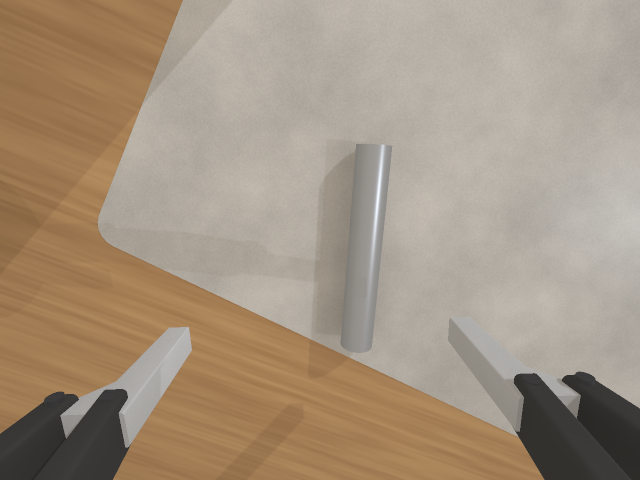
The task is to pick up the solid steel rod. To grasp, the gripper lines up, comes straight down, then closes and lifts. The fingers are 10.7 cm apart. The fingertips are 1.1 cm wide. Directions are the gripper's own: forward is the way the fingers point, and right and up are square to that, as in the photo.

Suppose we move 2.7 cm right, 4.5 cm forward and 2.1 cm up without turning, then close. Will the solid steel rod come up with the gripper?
Yes
